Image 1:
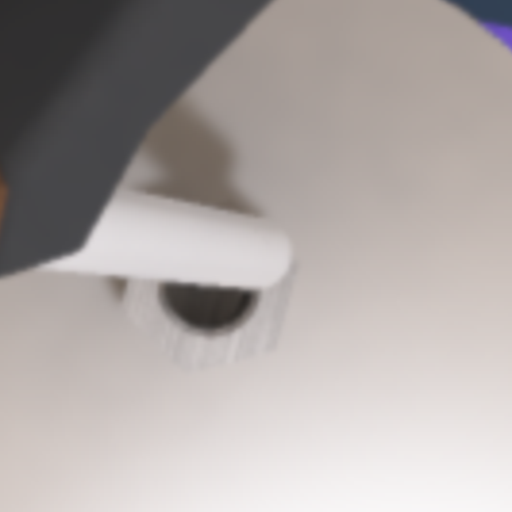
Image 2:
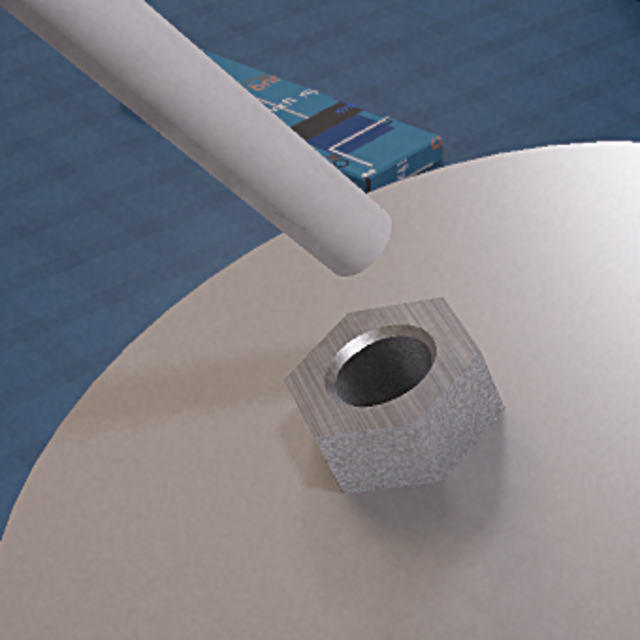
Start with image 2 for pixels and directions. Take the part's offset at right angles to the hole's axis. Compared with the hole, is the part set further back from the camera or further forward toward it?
Further back
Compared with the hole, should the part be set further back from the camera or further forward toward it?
Further forward
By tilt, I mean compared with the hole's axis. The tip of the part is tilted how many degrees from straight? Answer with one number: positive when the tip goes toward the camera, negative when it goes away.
-6°
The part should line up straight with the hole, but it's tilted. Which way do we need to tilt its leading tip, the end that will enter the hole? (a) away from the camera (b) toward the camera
b
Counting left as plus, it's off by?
-4.0 mm
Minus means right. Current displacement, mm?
-4.0 mm
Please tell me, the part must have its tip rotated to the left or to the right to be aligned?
To the left.
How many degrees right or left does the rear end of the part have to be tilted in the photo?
21° right.
